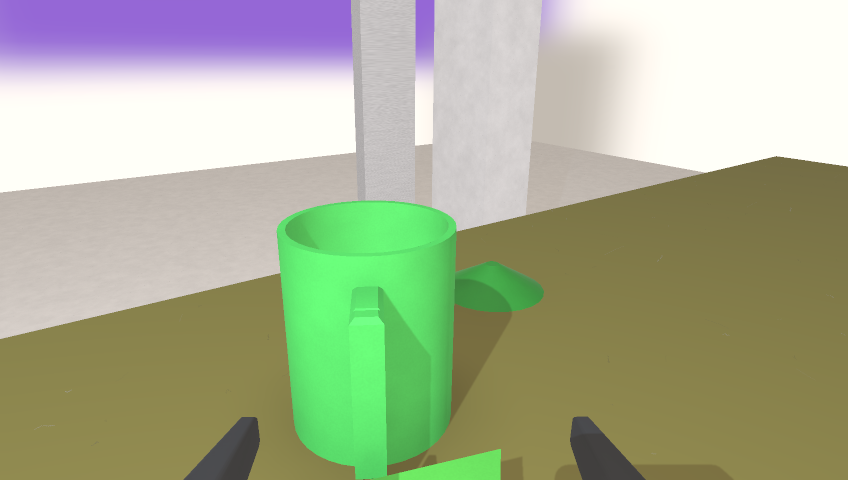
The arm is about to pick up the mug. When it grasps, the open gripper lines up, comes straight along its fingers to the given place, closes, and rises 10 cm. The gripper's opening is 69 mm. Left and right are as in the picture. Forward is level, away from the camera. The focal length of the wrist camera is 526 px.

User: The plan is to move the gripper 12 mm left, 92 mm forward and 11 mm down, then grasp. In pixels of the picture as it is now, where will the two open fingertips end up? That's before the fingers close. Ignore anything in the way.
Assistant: [300, 292] and [476, 292]

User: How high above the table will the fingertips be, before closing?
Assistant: 84 mm

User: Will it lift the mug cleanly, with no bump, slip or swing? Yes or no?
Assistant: Yes
